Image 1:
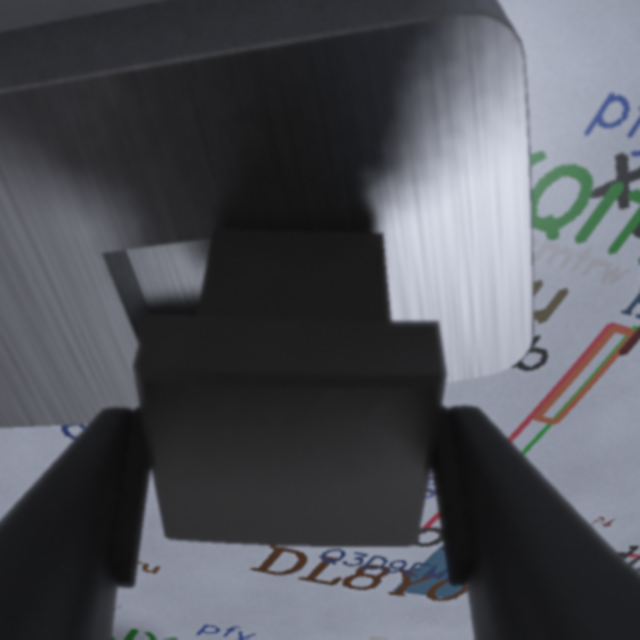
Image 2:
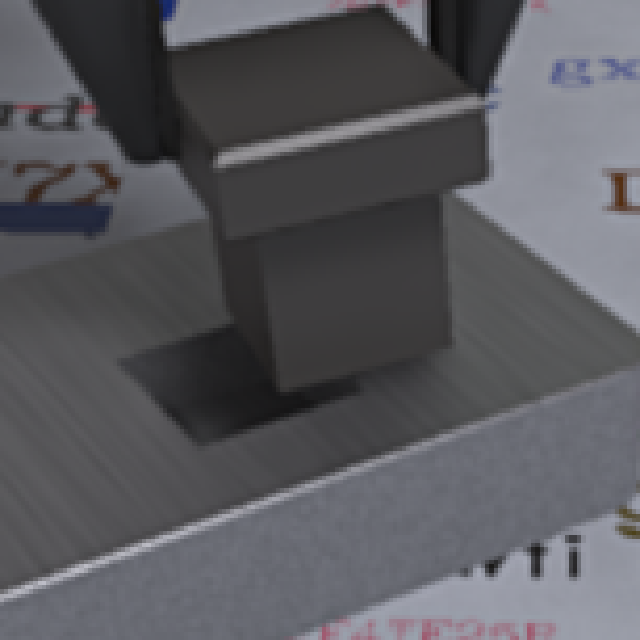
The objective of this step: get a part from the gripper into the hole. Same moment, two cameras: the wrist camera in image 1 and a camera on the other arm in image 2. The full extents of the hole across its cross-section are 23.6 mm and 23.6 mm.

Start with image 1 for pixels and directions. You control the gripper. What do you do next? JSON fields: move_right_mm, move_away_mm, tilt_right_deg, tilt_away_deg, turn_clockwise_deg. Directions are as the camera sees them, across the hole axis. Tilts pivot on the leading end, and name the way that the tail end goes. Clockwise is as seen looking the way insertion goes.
{"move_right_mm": -14.3, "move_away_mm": 4.2, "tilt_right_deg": 3, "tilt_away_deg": 2, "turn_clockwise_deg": -10}
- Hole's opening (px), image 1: (200, 303)
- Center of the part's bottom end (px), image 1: (298, 296)
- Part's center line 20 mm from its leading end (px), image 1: (293, 397)
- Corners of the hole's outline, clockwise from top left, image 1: (101, 252), (261, 231), (292, 347), (147, 364)
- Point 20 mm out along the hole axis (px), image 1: (188, 404)
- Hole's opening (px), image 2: (239, 375)
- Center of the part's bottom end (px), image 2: (337, 327)
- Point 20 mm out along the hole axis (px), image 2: (223, 228)
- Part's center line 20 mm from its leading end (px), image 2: (318, 178)
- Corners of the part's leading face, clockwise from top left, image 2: (225, 307), (389, 267), (453, 347), (280, 392)
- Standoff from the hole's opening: 1.9 mm
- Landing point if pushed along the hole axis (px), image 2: (338, 340)
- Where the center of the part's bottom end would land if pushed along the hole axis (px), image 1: (297, 287)
